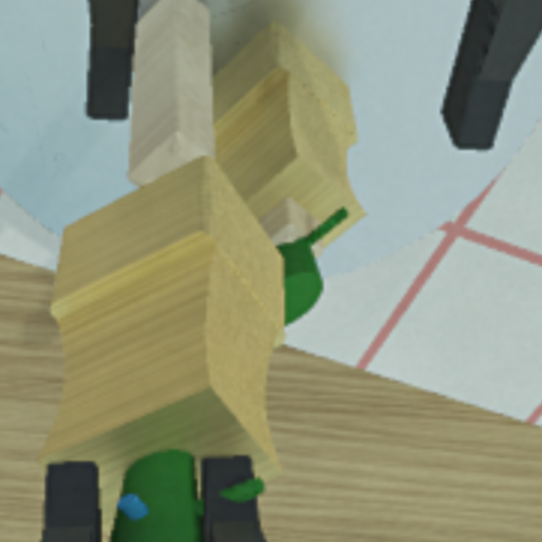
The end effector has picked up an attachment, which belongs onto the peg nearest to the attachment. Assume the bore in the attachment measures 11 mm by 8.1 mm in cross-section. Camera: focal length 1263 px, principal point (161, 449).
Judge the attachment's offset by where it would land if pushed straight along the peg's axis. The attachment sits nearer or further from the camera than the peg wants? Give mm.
Nearer, 1.6 mm.
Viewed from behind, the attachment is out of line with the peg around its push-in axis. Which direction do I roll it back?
Counterclockwise
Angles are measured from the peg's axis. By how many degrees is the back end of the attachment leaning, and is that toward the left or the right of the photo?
2°, toward the left.
